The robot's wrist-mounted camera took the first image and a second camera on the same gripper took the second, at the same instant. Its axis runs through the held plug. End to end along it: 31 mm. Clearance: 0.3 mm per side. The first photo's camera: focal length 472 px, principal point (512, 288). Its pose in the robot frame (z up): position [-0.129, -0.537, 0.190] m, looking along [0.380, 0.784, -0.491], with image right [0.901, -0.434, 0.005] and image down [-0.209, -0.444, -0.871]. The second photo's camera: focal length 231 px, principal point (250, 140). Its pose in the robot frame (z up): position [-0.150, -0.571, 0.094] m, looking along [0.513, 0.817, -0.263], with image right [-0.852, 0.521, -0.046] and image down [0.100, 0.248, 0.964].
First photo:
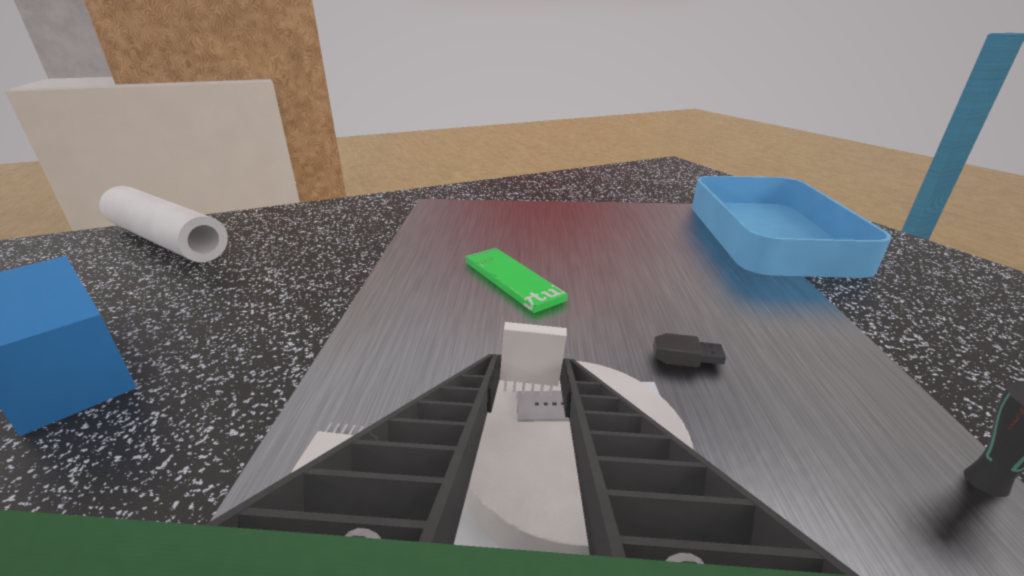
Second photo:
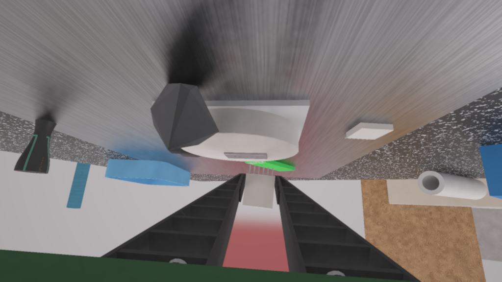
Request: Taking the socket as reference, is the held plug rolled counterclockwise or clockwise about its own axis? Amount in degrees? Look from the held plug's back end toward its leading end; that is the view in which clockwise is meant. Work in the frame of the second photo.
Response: Clockwise, 5°
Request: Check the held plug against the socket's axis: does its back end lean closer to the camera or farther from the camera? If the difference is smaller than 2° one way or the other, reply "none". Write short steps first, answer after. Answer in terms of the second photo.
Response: If it were straight, the held plug would be seen about 81° from end-on
It's seen about 80° from end-on
Its back end leans 81 - 80 = 1° closer to the camera, so its leading end points farther from the camera
Answer: none
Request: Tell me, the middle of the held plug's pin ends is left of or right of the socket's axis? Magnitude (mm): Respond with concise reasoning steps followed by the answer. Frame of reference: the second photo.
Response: Leading end at (261, 166), socket at (246, 157)
Gap along the axis ≈ 7.6 mm
Pushed straight in, it lands at (261, 156)
Its miss has a component of 15.8 px right
Scale that way ≈ 1.26 px/mm
Offset = 15.8 / 1.26 = 12.5 mm
Answer: Right, 12.5 mm
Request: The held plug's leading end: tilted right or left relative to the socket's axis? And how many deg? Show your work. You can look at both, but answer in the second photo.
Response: Leading end at (261, 166)
30 mm back along its center line: (257, 206)
If it were straight, that would be at (260, 206)
The difference has a component of 2.9 px left
At about 1.35 px/mm, that's 2.9 / 1.35 = 2.1 mm
Its back end leans asin(2.1 / 30) = 4° that way, so its leading end points right
Answer: Right, 4°
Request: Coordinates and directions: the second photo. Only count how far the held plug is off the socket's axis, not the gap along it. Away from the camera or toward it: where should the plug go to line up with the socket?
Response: Away from it
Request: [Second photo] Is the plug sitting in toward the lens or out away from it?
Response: in
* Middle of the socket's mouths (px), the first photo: (558, 403)
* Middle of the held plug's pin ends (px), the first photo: (527, 393)
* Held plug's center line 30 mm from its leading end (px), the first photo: (535, 329)
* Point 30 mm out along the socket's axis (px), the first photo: (563, 342)
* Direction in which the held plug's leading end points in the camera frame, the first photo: [-0.07, 0.86, 0.51]
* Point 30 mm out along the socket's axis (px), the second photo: (244, 195)
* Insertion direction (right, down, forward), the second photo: [0.05, -0.96, 0.26]
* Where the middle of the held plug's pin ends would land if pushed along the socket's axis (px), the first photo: (527, 407)
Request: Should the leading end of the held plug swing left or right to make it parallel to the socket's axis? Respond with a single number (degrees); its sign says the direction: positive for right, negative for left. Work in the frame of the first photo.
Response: +4
